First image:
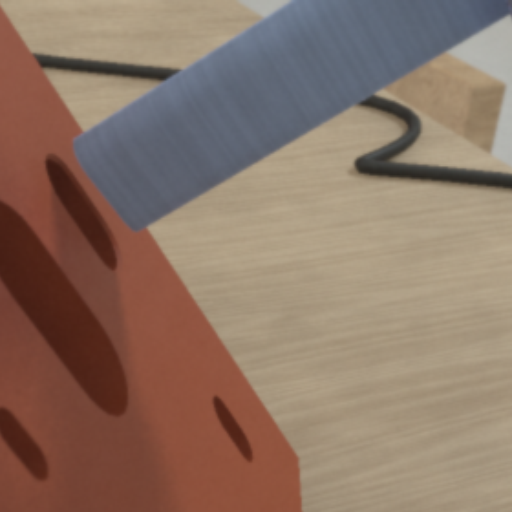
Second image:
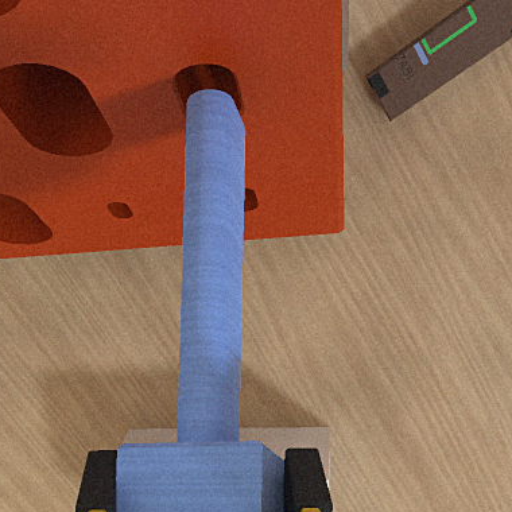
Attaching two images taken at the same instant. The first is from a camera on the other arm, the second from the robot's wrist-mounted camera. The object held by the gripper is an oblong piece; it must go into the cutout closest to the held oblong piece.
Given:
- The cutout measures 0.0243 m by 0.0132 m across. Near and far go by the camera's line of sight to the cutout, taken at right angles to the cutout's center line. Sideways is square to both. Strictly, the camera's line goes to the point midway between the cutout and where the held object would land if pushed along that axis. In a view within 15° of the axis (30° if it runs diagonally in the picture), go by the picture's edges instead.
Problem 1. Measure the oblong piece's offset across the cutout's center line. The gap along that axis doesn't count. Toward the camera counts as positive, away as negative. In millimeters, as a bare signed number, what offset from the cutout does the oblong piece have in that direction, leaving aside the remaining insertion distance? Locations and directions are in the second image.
2
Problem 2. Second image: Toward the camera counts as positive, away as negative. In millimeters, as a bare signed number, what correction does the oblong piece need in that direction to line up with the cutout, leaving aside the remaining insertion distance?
-2
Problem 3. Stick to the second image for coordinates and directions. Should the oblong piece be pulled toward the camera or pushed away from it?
pushed
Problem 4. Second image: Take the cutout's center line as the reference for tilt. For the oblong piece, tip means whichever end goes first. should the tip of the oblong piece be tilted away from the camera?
no
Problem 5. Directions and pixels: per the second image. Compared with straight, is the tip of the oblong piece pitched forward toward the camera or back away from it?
The tip is pitched back away from the camera.
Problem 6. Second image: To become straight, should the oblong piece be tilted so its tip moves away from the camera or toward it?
It should be tilted so its tip moves toward the camera.
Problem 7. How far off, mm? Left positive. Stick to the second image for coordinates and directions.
-2 mm
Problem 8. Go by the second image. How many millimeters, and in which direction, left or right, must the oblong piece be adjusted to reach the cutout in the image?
2 mm, left
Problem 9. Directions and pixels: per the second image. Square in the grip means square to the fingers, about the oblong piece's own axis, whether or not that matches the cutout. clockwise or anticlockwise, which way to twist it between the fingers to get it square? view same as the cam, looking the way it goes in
clockwise
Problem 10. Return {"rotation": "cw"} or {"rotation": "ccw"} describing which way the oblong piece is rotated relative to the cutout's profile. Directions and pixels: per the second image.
{"rotation": "ccw"}
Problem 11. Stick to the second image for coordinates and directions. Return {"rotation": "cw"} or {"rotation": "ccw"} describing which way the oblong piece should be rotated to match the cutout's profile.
{"rotation": "cw"}
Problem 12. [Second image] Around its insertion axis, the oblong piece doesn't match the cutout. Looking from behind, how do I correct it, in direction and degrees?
Clockwise by 6°
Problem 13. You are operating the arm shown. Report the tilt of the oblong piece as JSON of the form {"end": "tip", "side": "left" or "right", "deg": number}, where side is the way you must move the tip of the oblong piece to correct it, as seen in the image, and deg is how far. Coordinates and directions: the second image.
{"end": "tip", "side": "left", "deg": 2}
